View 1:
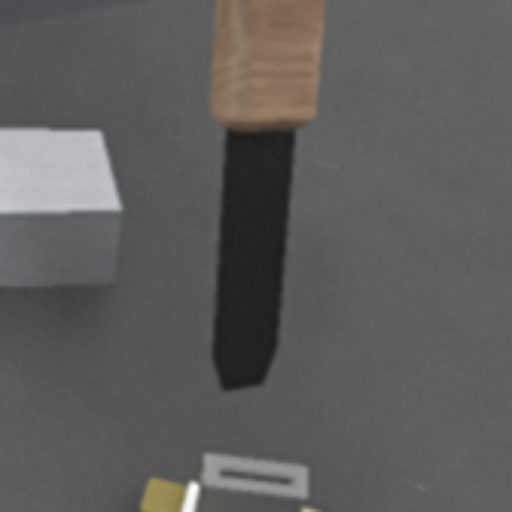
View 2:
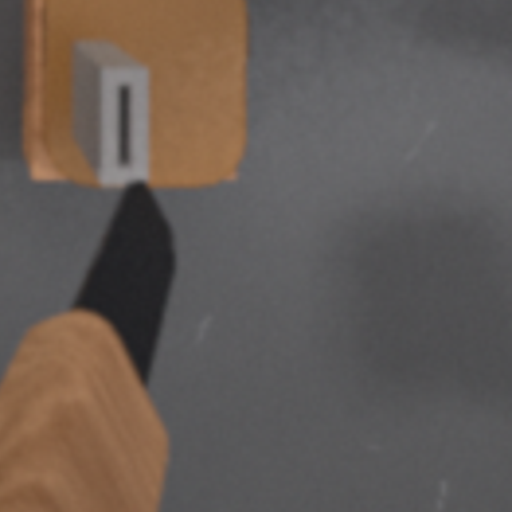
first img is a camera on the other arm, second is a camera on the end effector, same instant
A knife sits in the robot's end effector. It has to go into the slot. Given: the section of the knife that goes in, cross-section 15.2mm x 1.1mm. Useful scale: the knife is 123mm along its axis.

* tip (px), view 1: [242, 388]
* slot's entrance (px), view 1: [255, 475]
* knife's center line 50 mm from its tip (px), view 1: [259, 149]
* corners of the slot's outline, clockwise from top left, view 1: [220, 467], [290, 476], [290, 483], [220, 474]
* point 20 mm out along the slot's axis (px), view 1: [271, 414]
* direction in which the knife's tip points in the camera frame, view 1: [-0.06, 0.93, 0.37]
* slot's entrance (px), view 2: [124, 126]
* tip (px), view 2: [157, 205]
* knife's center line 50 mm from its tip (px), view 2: [104, 365]
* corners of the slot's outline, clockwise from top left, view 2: [120, 87], [129, 87], [128, 166], [119, 166]
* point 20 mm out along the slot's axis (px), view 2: [147, 152]
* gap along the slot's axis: 26.9 mm
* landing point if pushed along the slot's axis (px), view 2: [125, 163]
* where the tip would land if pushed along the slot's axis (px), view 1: [223, 472]
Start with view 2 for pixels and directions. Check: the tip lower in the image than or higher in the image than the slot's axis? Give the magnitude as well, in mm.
lower, 7.4 mm
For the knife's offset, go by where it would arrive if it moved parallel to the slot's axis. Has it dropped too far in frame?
Yes
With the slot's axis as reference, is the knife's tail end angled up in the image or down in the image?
down
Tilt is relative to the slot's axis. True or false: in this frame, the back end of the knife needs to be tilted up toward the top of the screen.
True
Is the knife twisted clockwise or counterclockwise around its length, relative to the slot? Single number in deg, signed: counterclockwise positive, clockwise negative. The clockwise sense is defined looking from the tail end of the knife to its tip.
29
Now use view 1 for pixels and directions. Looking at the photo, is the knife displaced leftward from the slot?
Yes
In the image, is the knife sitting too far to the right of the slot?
No
